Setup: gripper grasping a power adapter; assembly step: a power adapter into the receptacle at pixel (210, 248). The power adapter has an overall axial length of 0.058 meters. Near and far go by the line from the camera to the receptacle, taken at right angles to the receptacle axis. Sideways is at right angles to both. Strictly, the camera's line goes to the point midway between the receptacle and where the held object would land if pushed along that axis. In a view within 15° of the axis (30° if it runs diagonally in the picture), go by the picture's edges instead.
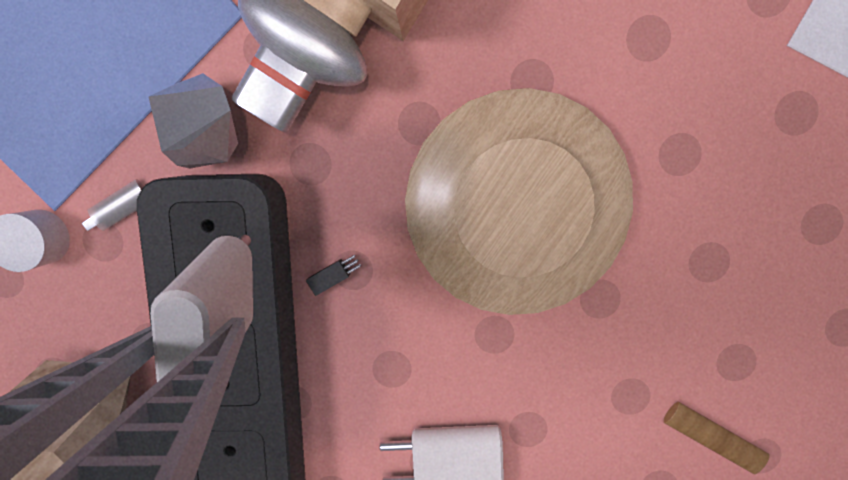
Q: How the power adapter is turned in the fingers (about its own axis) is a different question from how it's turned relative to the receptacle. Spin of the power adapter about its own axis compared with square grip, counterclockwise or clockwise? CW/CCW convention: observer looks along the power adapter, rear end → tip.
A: clockwise
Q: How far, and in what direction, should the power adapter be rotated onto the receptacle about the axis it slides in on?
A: 6 degrees counterclockwise
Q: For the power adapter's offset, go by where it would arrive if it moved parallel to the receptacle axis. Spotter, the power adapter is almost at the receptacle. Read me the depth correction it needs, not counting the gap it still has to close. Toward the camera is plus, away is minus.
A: -22.4 mm
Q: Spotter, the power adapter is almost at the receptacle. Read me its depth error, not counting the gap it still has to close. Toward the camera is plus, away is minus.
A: +22.4 mm
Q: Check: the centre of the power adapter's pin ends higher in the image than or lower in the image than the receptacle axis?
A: lower
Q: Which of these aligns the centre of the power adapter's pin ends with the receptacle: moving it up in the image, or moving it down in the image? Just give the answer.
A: up
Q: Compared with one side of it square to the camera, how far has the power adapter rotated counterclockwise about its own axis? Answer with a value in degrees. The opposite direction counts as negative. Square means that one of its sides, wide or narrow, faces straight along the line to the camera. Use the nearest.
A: 33
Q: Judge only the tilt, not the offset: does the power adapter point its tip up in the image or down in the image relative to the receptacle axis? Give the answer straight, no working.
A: up
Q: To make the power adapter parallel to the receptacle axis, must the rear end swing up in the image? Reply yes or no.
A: yes
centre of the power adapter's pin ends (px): (245, 265)
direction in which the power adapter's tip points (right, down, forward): [-0.05, -0.33, 0.94]
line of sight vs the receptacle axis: 26°
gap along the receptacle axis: 29.7 mm
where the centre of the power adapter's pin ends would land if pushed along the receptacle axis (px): (271, 248)
